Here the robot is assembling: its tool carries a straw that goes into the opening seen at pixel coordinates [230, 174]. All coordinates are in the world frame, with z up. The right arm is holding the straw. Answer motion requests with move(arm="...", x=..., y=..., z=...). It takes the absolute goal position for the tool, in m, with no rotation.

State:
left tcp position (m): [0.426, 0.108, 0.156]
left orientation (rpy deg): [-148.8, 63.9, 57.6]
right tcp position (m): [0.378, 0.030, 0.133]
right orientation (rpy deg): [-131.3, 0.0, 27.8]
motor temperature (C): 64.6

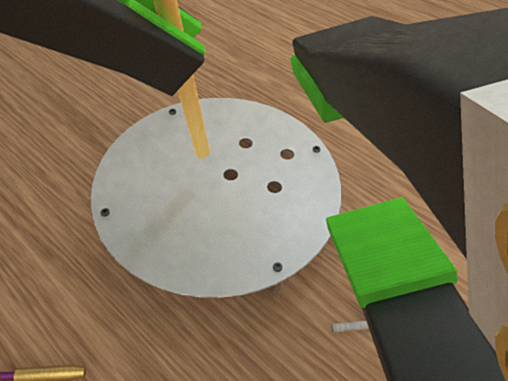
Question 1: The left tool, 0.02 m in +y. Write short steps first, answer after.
Now at [0.426, 0.108, 0.156]
Move by [0.000, 0.020, 0.000]
x: 0.426 + 0.000 = 0.426
y: 0.108 + 0.020 = 0.128
z: 0.156 + 0.000 = 0.156
Answer: move(arm="left", x=0.426, y=0.128, z=0.156)
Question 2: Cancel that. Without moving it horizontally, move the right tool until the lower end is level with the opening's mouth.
move(arm="right", x=0.378, y=0.030, z=0.108)
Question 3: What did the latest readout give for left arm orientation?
[-148.8, 63.9, 57.6]
